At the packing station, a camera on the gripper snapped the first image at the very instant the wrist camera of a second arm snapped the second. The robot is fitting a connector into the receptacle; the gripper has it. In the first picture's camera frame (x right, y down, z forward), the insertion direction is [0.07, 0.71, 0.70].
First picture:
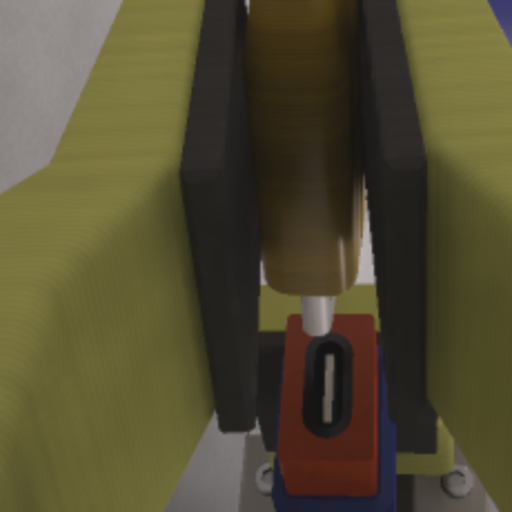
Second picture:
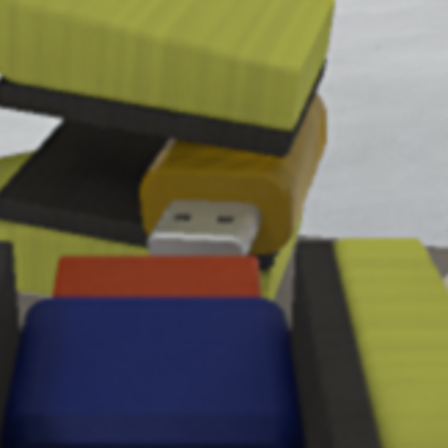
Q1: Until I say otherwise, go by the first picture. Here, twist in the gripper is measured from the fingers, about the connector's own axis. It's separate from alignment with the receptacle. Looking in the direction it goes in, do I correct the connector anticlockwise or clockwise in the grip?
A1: anticlockwise
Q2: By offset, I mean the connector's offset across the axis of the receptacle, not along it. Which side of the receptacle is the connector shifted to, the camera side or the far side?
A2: The far side, 2.8 mm.
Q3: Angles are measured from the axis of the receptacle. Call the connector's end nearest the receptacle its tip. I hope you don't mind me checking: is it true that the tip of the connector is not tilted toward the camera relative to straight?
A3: No
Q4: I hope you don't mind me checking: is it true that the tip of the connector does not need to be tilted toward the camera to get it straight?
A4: Yes
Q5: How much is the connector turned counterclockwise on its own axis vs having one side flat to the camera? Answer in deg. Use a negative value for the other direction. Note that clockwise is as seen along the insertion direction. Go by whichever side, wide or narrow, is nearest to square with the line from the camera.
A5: -10
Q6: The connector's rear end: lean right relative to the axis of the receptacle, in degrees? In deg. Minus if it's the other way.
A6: 3
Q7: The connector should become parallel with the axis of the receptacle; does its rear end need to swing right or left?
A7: Left
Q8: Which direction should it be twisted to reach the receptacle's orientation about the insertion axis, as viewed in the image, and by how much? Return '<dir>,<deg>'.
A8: counterclockwise,4
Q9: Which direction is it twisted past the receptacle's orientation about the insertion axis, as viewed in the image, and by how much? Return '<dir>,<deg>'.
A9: clockwise,4
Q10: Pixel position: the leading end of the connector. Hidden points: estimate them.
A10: (321, 302)
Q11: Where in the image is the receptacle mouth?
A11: (328, 383)
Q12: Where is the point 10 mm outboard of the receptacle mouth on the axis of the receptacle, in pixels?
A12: (320, 329)
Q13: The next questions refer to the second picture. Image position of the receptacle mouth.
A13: (158, 307)
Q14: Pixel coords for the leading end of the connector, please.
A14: (195, 250)
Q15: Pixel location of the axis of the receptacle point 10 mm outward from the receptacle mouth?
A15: (160, 247)
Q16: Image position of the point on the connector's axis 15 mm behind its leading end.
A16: (233, 176)
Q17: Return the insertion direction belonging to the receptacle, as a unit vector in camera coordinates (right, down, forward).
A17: [0.00, 0.53, -0.85]
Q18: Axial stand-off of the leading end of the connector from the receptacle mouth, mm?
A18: 9.6 mm
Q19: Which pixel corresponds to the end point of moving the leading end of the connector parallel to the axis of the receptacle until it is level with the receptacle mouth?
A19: (197, 307)
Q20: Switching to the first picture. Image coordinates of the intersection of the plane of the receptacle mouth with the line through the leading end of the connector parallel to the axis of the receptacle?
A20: (329, 354)
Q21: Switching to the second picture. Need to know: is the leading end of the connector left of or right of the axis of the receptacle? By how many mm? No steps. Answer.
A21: Right, 2.9 mm
